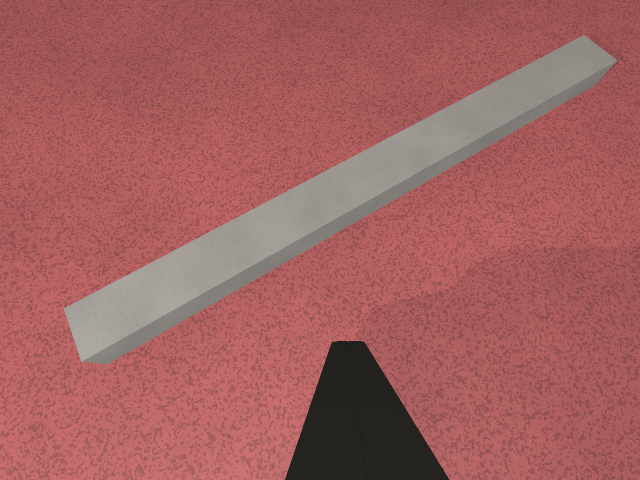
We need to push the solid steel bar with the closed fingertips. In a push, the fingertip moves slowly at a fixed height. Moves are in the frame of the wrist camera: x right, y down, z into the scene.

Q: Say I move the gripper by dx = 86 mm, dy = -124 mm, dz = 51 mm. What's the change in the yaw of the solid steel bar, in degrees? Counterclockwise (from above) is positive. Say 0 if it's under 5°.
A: 9
